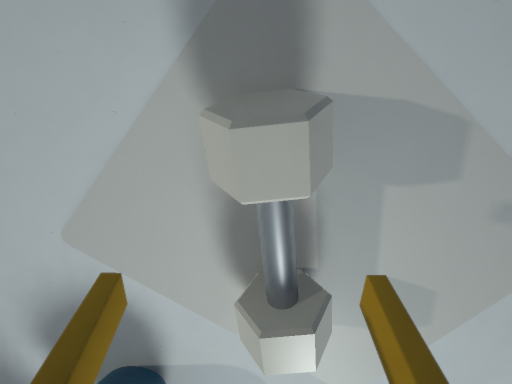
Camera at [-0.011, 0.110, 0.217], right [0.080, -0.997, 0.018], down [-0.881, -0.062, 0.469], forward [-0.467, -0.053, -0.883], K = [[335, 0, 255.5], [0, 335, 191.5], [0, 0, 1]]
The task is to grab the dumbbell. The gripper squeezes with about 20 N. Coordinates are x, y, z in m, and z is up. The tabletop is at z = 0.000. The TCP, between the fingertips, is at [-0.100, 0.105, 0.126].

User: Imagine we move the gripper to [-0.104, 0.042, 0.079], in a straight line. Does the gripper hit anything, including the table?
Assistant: No.

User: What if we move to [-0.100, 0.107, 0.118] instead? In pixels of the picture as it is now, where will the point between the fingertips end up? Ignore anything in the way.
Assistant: [239, 275]

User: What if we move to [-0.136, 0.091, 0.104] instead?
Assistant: [269, 315]

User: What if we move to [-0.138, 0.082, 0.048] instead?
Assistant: [279, 246]
